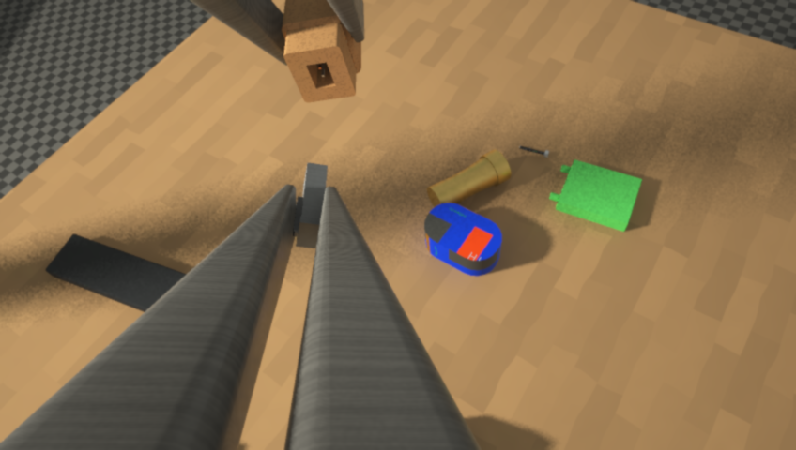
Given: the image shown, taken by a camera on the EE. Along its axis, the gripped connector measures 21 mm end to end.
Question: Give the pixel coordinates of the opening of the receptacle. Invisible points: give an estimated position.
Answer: [321, 76]
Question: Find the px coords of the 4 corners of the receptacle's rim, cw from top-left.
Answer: [306, 65], [326, 62], [335, 86], [316, 89]
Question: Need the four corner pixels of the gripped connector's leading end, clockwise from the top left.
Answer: [307, 161], [327, 164], [323, 186], [303, 183]
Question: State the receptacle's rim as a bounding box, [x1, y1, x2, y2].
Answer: [306, 62, 335, 89]
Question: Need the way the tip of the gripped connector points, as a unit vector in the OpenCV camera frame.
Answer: [-0.02, -0.79, 0.61]
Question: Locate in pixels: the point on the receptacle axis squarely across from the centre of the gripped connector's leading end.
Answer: [315, 154]
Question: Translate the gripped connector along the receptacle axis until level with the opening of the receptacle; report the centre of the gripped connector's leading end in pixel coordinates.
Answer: [320, 96]
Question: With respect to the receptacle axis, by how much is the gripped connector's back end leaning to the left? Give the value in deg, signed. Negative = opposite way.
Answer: 1
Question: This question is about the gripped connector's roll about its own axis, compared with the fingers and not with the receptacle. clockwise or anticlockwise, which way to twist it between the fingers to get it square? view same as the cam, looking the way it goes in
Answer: anticlockwise
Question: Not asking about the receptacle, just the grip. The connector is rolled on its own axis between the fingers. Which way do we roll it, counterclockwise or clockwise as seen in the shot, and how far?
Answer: Counterclockwise, 8°
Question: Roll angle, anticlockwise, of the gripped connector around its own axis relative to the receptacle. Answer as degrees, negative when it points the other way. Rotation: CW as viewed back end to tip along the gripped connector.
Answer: -24
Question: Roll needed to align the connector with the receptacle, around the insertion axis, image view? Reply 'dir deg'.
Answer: ccw 24
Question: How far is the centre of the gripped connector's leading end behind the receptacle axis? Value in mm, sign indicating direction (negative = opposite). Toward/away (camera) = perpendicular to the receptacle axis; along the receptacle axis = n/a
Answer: 8.6
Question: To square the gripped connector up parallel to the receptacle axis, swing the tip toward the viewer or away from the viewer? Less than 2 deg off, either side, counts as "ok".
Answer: Toward
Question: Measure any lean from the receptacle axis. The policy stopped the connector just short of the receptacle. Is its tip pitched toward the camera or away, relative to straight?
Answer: Its tip is pitched away from the camera.
